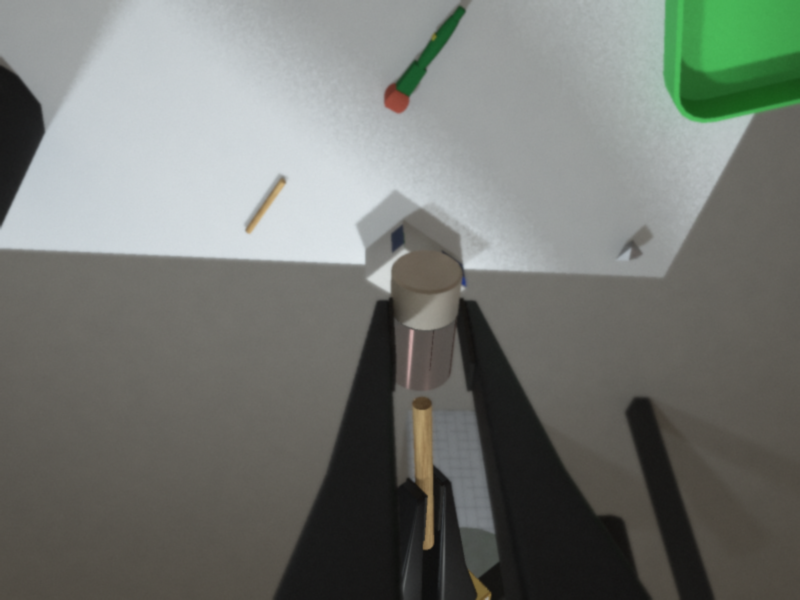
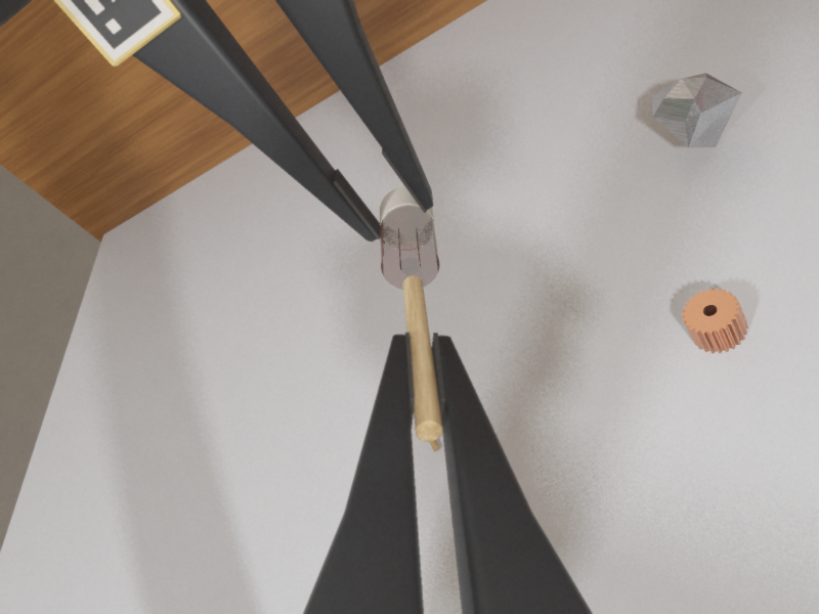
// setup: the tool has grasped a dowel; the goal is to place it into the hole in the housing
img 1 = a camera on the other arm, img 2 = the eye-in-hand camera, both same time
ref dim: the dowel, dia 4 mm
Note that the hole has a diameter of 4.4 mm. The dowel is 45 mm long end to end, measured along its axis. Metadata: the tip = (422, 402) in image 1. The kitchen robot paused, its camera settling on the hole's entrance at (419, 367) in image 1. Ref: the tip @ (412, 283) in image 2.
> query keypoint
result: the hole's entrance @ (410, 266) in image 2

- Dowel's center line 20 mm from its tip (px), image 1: (423, 470)
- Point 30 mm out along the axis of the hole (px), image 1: (411, 463)
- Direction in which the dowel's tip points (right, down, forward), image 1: [-0.03, -0.82, -0.58]
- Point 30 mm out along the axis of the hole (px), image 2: (417, 360)
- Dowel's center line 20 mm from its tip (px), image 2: (418, 338)
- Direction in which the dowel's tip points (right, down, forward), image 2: [-0.06, -0.52, 0.85]
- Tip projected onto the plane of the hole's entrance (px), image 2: (410, 260)
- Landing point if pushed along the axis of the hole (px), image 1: (424, 372)
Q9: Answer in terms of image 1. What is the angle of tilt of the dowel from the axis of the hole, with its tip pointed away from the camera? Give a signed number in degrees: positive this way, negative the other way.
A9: +4.7
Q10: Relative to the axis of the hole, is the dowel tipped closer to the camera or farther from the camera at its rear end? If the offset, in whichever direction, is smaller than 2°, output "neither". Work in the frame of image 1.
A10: Closer
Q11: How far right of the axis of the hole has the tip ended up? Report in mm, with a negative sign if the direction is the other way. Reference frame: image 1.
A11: +1.1
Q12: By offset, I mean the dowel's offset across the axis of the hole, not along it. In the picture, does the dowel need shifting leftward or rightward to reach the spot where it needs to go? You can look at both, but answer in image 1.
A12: It needs shifting leftward.
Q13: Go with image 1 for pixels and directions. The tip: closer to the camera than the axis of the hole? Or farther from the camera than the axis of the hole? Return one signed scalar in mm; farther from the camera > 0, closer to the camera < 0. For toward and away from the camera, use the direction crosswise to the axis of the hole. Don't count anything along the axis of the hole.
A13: -1.1
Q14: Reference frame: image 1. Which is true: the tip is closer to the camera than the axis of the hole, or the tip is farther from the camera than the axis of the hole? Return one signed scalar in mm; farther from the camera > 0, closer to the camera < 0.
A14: -1.1
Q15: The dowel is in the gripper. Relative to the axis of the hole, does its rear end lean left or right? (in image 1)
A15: Right
